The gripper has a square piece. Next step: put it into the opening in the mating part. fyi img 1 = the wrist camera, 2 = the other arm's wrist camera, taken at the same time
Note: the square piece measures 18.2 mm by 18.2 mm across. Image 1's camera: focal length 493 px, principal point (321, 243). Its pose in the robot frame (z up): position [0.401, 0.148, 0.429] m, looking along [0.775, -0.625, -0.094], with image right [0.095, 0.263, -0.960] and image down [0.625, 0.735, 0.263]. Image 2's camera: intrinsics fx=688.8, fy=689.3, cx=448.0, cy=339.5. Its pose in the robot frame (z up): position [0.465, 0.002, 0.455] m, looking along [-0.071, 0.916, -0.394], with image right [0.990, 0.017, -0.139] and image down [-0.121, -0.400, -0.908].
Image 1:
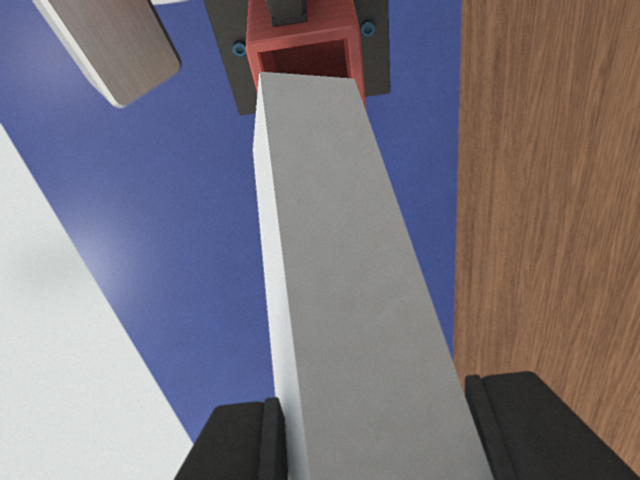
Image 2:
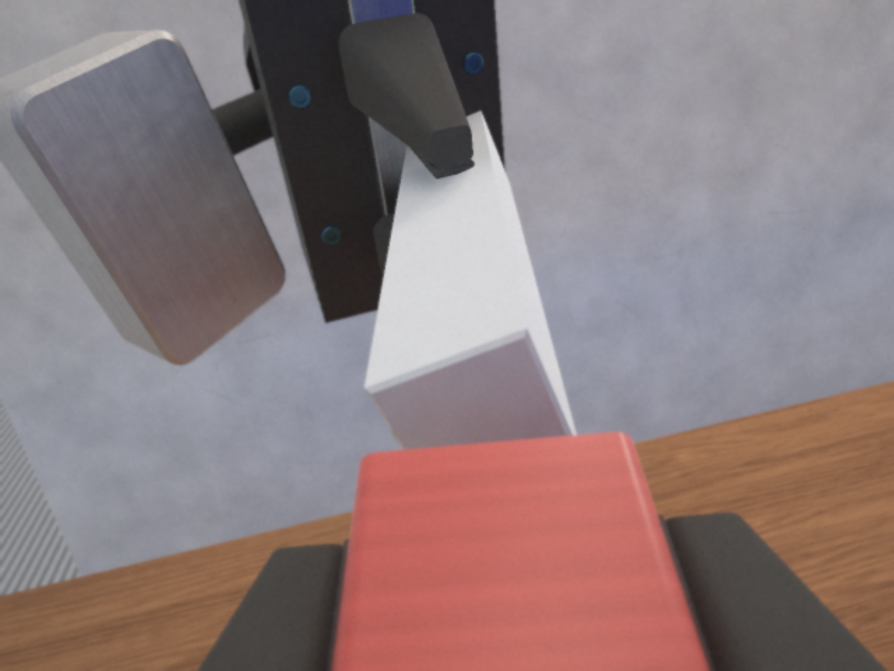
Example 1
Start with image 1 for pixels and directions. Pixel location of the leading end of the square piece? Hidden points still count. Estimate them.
(301, 114)
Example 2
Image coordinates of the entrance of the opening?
(310, 85)
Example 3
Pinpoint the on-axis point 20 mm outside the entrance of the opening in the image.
(314, 144)
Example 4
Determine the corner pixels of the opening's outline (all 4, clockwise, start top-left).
(259, 53), (347, 39), (354, 113), (277, 125)
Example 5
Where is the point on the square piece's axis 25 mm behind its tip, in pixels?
(318, 201)
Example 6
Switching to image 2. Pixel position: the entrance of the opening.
(501, 529)
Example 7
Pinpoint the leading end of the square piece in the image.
(477, 427)
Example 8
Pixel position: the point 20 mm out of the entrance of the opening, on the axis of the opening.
(489, 394)
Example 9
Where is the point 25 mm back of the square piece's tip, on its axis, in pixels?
(469, 316)
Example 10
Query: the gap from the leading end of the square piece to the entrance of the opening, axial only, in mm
12.2 mm
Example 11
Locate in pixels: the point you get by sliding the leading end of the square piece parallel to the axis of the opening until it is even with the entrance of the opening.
(483, 515)
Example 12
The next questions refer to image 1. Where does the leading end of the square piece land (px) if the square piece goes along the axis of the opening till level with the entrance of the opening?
(299, 80)
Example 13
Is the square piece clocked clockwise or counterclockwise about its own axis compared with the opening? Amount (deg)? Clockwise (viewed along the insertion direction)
clockwise, 17°
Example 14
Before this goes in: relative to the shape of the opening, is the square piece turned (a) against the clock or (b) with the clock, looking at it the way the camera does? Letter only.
b
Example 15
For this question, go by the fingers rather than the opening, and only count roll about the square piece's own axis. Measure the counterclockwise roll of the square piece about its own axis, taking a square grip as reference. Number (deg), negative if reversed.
-17
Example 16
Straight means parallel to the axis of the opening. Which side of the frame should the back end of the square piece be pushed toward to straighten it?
Left
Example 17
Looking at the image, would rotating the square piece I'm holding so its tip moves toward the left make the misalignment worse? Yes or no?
Yes
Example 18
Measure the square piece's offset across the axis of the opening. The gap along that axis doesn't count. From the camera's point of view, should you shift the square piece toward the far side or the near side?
The far side
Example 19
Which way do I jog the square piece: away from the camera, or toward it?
away
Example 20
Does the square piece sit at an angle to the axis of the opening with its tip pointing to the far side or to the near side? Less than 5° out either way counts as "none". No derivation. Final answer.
none
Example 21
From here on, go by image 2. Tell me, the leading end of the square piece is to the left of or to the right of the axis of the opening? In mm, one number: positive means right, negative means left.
-1.6
